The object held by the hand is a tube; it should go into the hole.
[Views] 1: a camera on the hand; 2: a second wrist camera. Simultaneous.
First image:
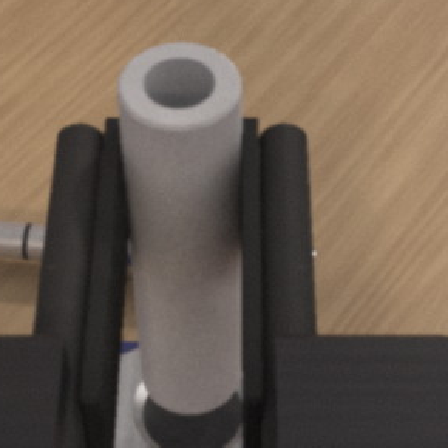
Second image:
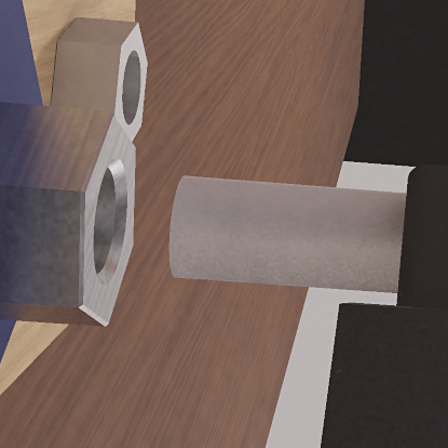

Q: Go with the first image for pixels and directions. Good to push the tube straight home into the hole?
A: Yes. It's lined up and straight, so push it straight in.
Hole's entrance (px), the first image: (192, 407)
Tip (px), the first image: (191, 371)
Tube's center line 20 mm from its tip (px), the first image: (187, 270)
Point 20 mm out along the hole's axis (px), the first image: (188, 313)
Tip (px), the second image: (180, 226)
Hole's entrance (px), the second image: (111, 221)
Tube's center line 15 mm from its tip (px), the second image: (306, 235)
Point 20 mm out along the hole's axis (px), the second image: (280, 233)
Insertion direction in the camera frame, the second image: [-0.99, -0.08, -0.08]
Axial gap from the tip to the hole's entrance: 8.1 mm
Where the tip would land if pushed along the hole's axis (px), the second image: (111, 221)
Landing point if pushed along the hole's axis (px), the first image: (192, 407)
